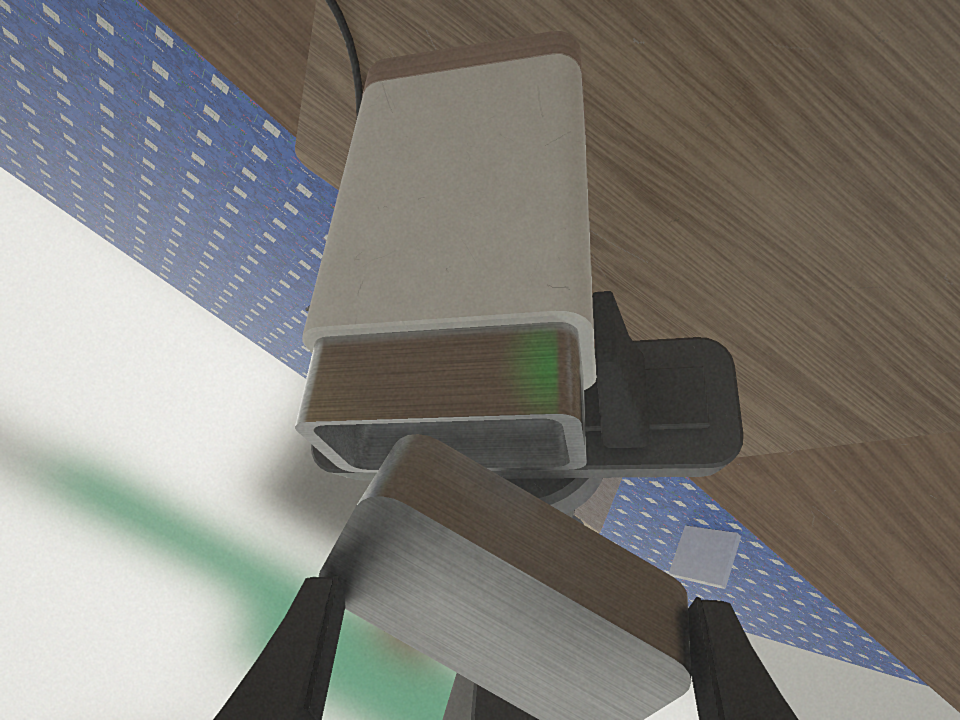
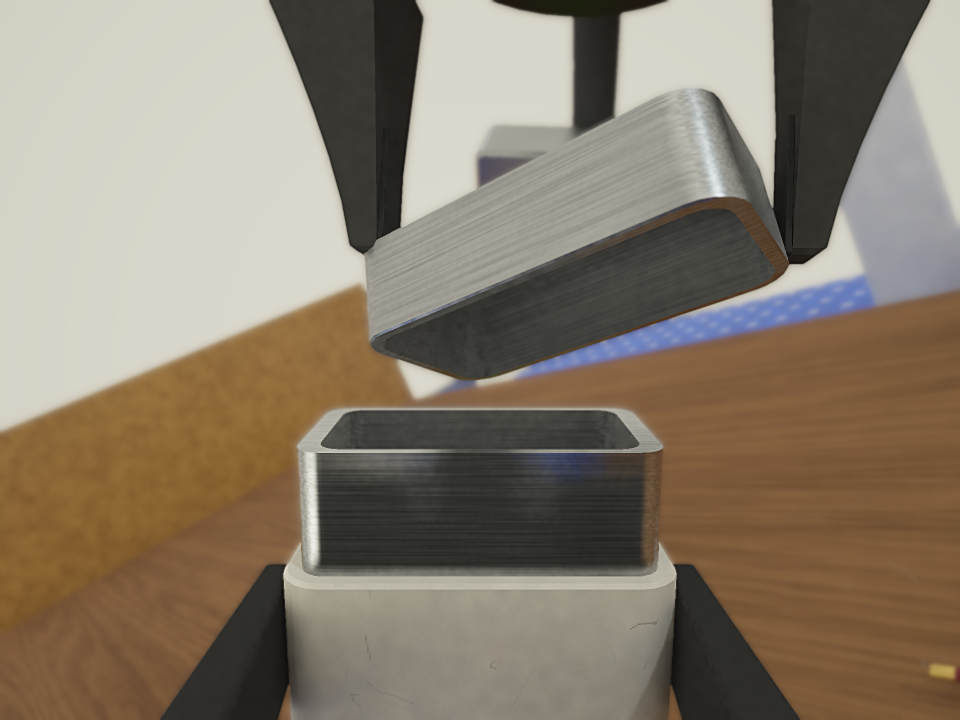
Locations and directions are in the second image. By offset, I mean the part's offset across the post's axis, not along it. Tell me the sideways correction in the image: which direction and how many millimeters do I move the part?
Left, 14 mm

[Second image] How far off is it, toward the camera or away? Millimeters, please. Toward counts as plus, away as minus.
+5 mm

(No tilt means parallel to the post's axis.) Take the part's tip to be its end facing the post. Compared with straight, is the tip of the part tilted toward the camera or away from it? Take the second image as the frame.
The tip is tilted 29.8° toward the camera.

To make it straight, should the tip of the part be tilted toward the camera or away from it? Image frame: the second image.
The tip should be tilted 29.8° away from the camera.

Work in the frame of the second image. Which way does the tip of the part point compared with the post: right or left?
Right

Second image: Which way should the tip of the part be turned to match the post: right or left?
Left
